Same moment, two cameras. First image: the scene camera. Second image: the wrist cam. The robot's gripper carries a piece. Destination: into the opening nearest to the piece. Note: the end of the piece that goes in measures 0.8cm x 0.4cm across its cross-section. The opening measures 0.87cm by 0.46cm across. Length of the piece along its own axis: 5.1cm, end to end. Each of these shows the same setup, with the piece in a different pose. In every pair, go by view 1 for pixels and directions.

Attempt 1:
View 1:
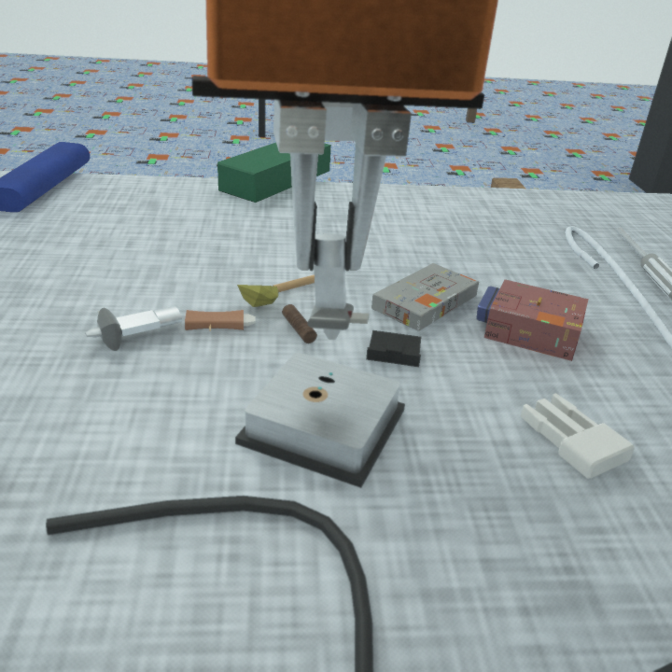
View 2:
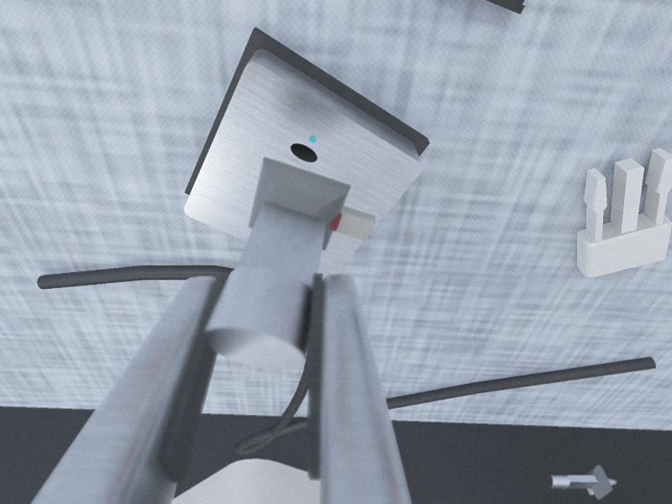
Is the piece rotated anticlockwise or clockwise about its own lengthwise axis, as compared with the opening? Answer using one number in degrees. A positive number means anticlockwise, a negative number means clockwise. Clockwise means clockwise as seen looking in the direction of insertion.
14
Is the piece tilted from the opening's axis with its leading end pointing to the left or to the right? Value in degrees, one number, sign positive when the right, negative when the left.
5
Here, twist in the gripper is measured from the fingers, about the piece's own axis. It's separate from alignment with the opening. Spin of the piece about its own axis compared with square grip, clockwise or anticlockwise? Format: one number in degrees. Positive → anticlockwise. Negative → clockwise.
-18
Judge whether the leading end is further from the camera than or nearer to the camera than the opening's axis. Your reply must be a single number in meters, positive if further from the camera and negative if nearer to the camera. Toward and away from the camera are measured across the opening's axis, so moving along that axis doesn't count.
0.003
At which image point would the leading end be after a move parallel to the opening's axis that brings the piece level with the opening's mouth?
(329, 375)
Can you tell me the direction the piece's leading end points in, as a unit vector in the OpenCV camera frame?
[0.02, 0.86, 0.51]

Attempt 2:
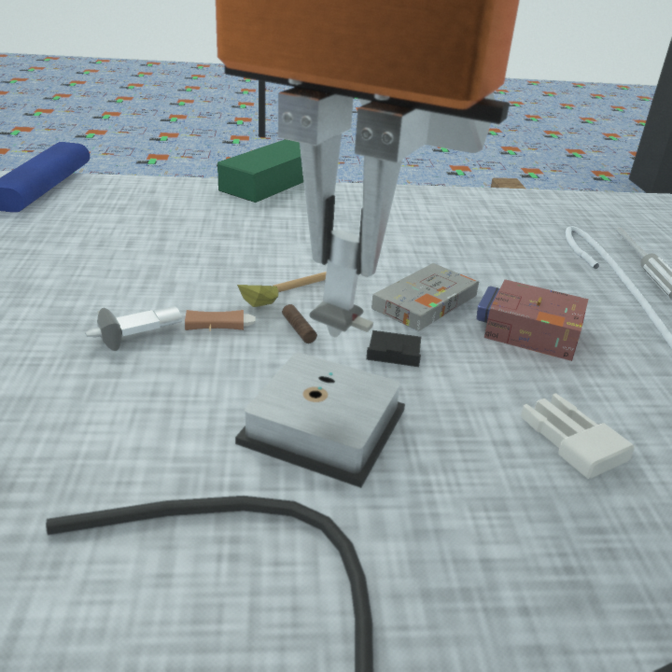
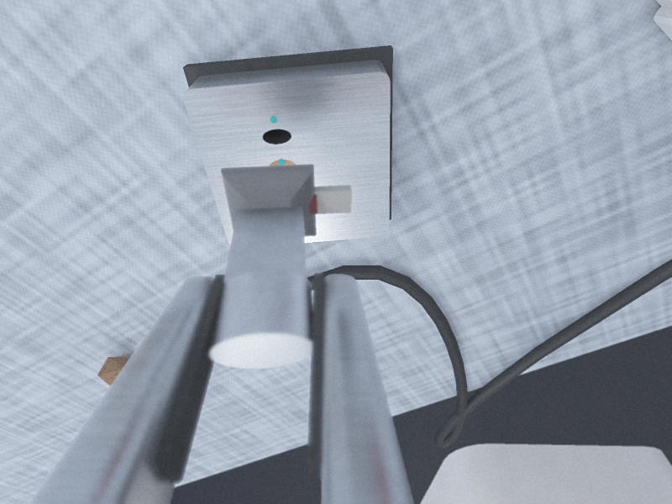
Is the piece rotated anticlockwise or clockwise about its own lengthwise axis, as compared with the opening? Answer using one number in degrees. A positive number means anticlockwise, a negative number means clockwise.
-4
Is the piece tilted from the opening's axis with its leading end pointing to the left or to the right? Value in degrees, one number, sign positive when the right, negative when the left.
-3
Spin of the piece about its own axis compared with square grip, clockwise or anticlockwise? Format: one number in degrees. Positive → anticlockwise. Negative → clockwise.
0
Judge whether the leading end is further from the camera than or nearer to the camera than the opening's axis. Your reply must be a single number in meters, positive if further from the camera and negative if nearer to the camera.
-0.001
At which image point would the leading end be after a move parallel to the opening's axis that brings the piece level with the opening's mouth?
(330, 380)
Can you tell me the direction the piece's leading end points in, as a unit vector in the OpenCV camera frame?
[-0.12, 0.81, 0.57]
